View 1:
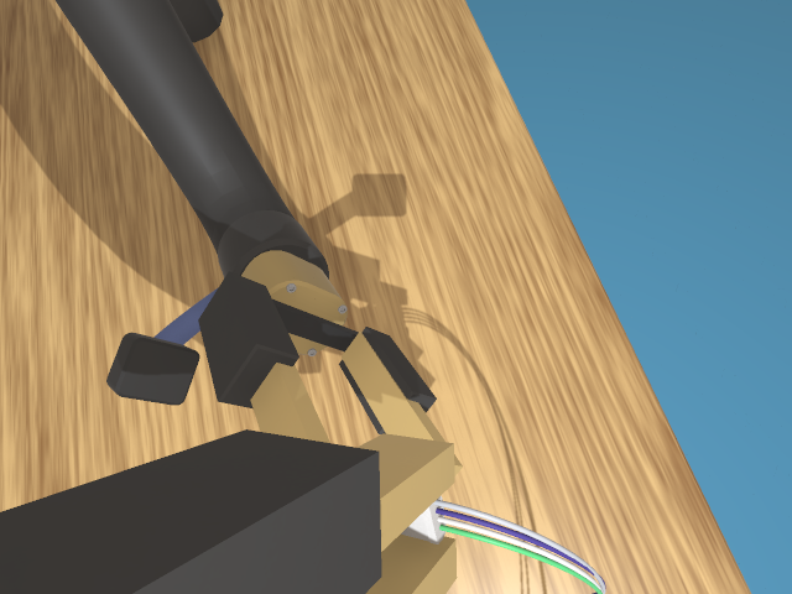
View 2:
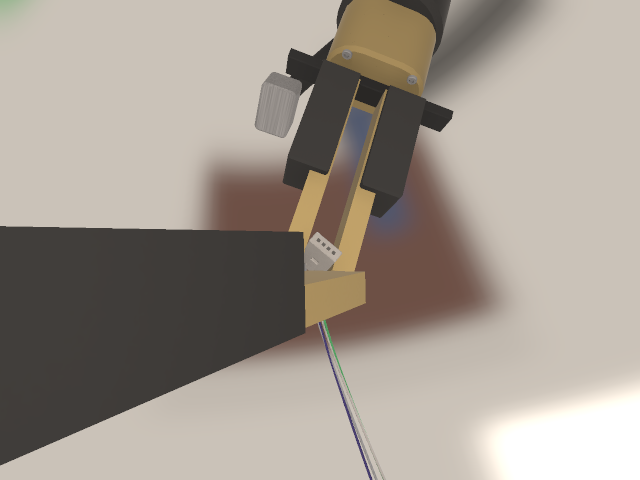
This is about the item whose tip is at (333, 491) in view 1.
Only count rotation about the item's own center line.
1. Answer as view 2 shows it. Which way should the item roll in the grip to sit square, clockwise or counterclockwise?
counterclockwise
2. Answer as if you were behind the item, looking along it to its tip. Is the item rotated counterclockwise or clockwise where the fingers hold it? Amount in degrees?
22° counterclockwise
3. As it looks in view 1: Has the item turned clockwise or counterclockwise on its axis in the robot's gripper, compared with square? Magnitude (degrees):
22° counterclockwise
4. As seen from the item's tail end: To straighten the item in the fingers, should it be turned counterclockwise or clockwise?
clockwise
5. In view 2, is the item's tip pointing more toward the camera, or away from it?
toward
